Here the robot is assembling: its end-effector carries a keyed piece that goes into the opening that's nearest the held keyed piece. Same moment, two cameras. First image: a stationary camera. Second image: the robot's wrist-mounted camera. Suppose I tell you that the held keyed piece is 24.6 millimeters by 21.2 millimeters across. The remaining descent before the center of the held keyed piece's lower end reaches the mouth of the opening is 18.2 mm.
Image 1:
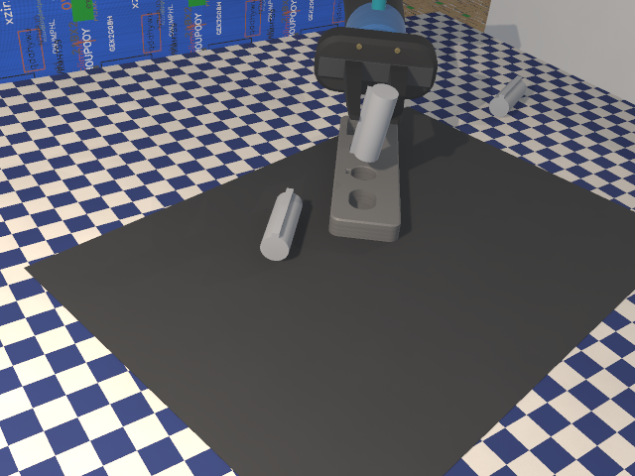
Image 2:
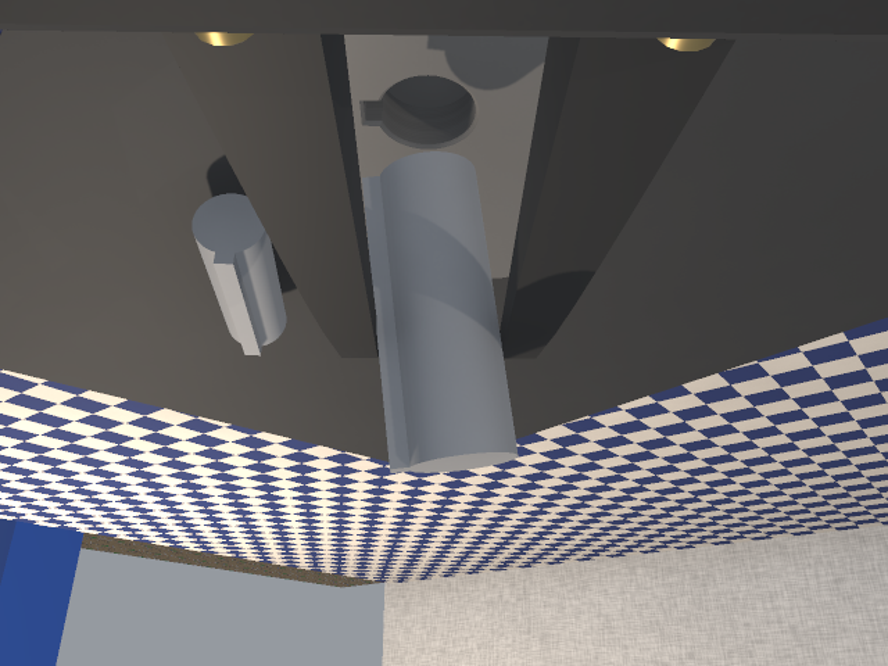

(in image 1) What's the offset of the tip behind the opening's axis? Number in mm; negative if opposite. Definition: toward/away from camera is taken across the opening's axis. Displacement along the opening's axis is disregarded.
0.0
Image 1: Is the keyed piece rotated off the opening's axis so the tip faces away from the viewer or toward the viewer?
Away
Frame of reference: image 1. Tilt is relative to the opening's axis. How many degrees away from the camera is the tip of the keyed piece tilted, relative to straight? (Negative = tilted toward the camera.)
7.9°
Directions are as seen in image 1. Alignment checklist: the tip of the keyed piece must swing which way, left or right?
right
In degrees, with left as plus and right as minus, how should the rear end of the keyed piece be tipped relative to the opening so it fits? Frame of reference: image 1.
+7.2°
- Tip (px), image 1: (366, 154)
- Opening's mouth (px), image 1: (363, 172)
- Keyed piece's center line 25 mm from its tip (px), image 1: (373, 130)
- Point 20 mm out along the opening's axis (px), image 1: (366, 152)
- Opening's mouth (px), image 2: (427, 114)
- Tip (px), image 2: (427, 178)
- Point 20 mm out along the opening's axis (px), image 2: (427, 184)
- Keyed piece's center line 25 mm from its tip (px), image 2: (440, 284)
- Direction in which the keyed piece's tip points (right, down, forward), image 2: [-0.12, -0.94, 0.31]
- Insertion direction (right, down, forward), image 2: [0.00, -0.89, 0.45]
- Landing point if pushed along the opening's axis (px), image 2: (427, 114)
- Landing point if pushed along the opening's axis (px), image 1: (363, 172)
